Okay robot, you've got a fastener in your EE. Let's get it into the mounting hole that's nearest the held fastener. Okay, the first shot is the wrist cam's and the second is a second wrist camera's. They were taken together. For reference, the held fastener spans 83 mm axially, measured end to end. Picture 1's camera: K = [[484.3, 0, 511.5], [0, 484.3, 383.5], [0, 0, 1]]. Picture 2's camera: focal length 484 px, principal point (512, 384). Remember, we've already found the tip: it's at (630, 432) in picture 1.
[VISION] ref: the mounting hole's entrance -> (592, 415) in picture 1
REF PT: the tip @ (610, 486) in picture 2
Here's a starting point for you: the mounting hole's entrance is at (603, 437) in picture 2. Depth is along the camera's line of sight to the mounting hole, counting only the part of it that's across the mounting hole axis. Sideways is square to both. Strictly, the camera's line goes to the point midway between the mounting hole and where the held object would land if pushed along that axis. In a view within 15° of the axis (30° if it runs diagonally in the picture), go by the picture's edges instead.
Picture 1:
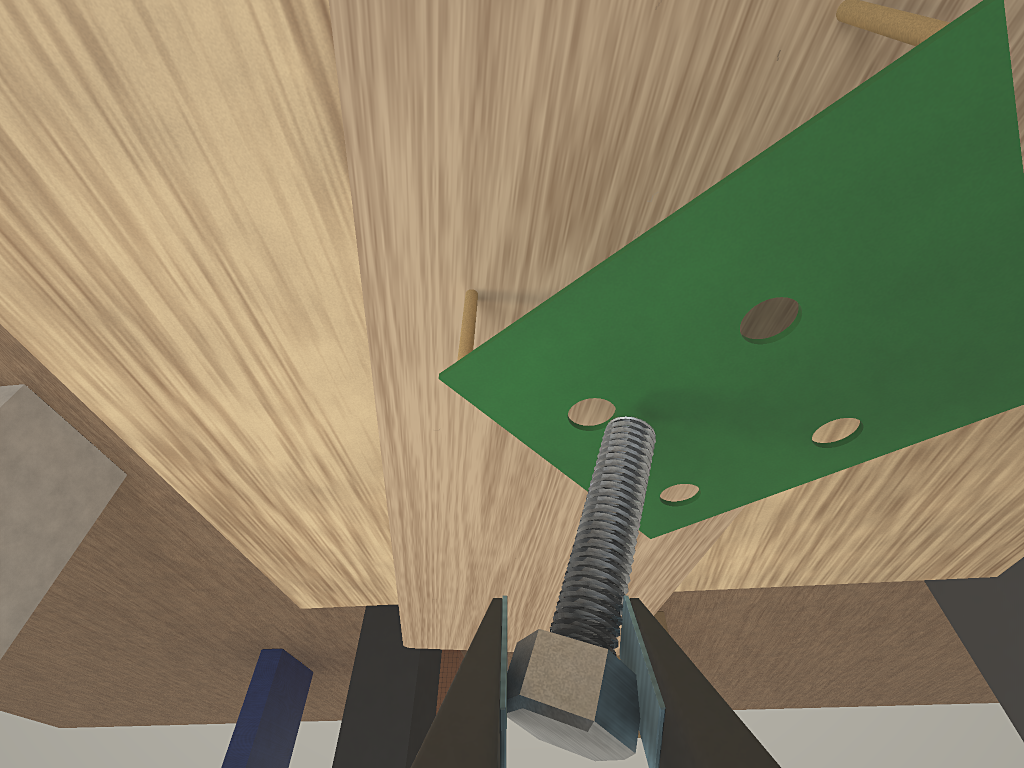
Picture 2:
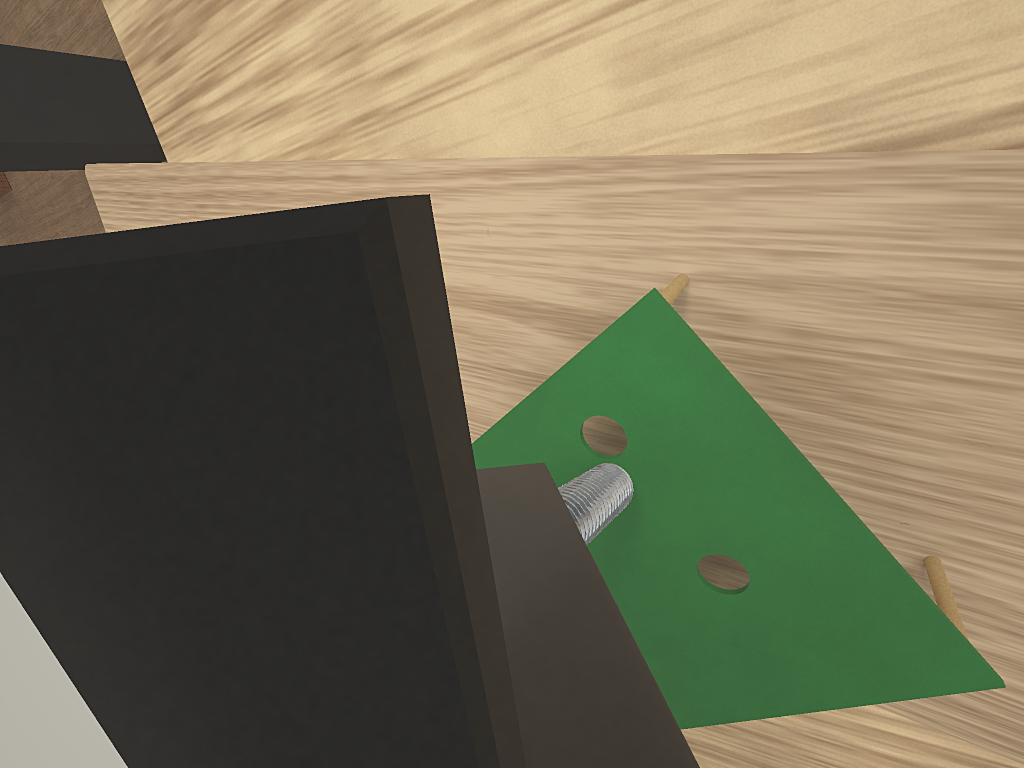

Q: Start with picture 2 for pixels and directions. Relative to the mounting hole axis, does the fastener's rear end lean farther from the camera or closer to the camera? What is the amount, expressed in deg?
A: closer, 17 degrees

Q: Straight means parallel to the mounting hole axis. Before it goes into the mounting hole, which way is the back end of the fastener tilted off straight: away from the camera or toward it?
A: The back end is tilted 17° toward the camera.

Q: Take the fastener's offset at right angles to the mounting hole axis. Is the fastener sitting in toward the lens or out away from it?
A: out

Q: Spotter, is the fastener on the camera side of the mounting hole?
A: No

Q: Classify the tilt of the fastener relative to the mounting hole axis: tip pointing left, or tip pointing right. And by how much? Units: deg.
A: right, 9 degrees

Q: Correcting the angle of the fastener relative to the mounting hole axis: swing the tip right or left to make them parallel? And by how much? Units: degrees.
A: left, 9 degrees
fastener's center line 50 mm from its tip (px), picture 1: (596, 579)
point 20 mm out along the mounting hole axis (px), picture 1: (599, 462)
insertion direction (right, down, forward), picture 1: [0.00, -0.70, 0.72]
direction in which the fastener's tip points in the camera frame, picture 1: [0.33, -0.66, 0.67]
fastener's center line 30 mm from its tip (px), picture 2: (575, 512)
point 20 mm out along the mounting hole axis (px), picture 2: (582, 468)
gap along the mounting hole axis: 12.9 mm
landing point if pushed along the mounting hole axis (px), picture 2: (622, 465)
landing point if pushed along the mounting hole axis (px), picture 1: (624, 402)

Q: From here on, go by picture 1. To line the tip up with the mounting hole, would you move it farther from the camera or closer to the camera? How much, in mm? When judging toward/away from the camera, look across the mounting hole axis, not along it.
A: farther, 3.5 mm
